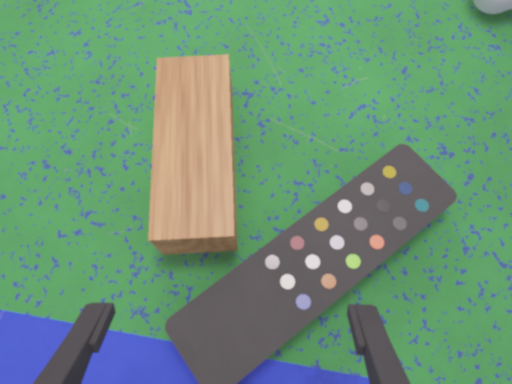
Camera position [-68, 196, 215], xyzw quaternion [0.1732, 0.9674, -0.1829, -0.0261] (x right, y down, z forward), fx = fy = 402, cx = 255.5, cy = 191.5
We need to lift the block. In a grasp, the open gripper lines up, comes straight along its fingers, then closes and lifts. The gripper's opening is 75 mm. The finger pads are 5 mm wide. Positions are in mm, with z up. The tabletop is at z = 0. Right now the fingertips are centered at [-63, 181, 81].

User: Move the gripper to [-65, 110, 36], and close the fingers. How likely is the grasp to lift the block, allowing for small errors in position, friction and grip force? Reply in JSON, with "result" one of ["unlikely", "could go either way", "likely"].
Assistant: {"result": "unlikely"}
